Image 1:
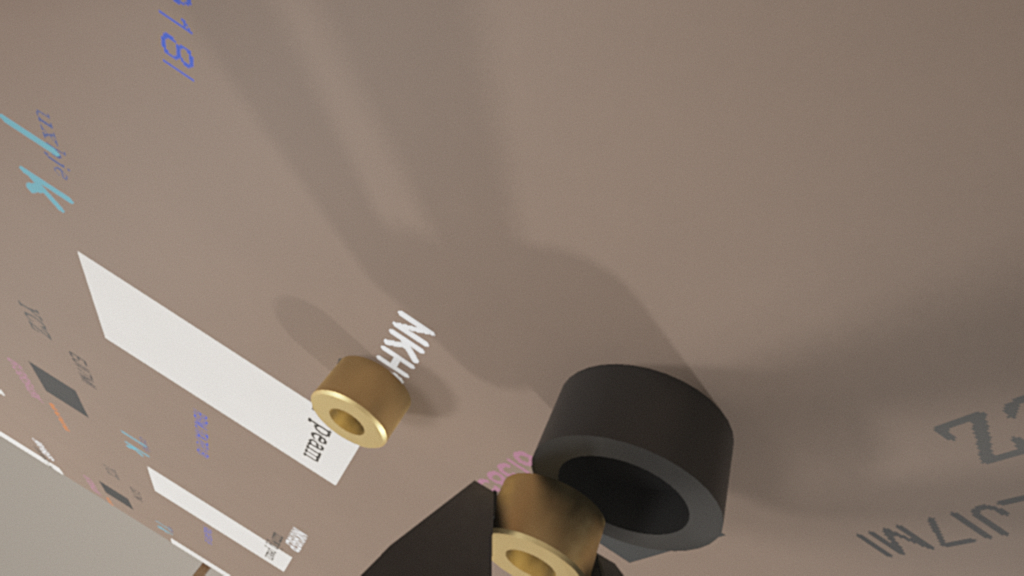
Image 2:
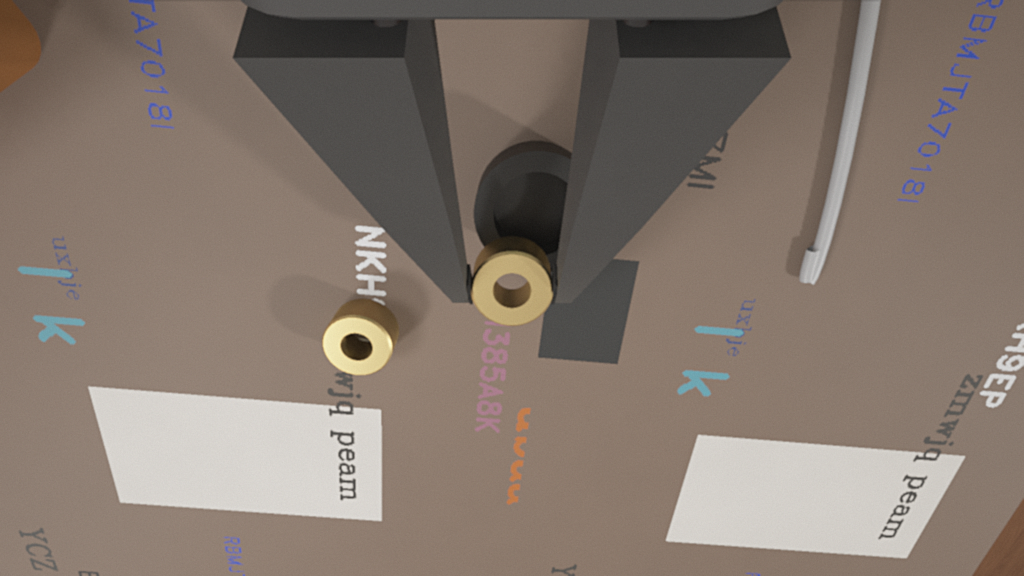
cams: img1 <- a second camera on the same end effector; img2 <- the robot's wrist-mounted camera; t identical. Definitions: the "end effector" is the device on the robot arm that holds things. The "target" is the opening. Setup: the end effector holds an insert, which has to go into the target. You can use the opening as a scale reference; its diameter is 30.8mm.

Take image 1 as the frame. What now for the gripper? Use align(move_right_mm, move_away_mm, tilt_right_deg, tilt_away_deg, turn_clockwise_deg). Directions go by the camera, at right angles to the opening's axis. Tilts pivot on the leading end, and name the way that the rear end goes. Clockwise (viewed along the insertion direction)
align(14.9, -18.2, 0, 0, 0)
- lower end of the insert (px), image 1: (552, 505)
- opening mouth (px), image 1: (620, 497)
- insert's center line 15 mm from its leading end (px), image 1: (531, 561)
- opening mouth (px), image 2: (537, 215)
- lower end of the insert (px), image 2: (511, 272)
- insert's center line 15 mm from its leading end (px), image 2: (511, 289)
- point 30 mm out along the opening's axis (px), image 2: (541, 244)
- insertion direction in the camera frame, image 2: [0.00, -0.42, 0.91]
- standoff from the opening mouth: 0.1 mm
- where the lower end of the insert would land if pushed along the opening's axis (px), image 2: (511, 272)
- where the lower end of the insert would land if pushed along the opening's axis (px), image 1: (552, 505)
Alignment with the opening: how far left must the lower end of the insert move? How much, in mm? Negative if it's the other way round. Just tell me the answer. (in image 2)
-10.2
